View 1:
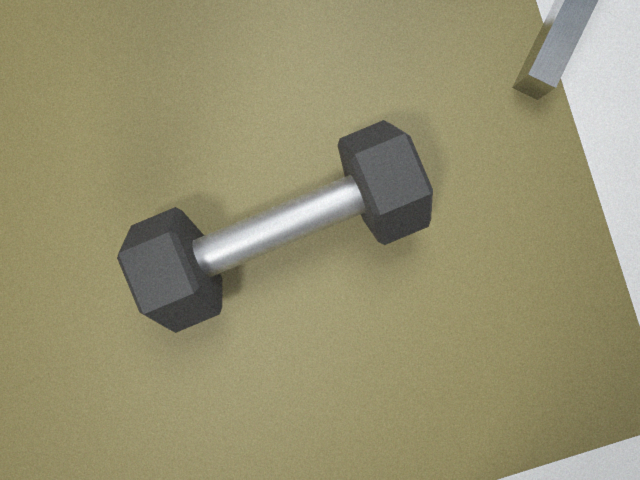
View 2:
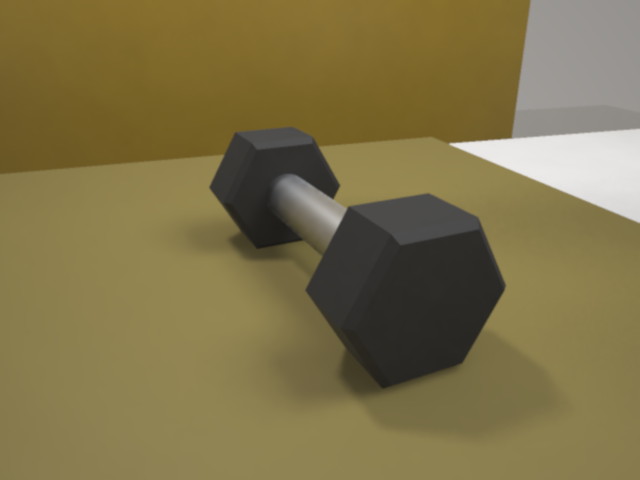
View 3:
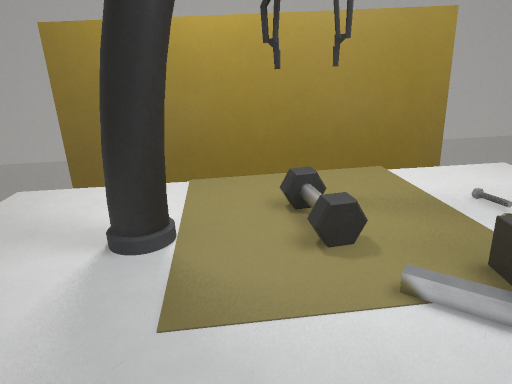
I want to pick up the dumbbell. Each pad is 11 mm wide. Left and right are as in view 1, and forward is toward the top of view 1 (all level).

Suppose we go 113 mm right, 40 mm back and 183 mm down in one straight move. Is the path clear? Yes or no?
No
